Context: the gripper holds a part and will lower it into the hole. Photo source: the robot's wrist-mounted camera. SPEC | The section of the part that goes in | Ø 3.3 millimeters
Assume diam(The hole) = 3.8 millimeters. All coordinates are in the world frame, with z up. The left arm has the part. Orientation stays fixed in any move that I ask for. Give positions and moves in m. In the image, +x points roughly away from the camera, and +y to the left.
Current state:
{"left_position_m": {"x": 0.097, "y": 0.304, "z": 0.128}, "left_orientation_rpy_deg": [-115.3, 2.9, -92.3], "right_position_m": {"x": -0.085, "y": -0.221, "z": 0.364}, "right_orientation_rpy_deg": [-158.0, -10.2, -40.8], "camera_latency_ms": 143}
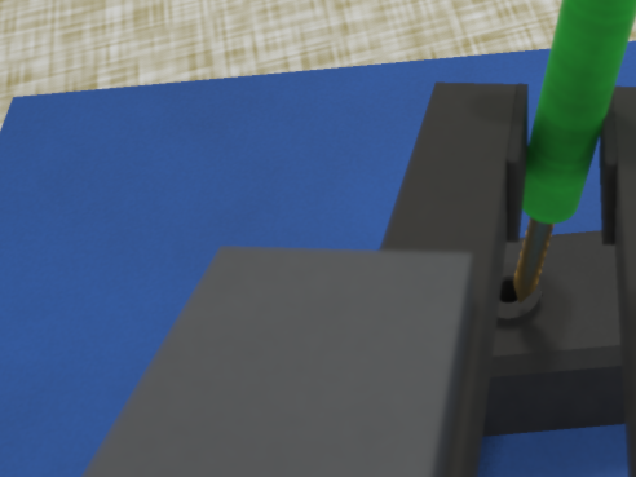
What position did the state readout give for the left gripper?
{"x": 0.097, "y": 0.304, "z": 0.128}
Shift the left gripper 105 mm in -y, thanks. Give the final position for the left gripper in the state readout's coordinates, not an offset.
{"x": 0.097, "y": 0.199, "z": 0.128}
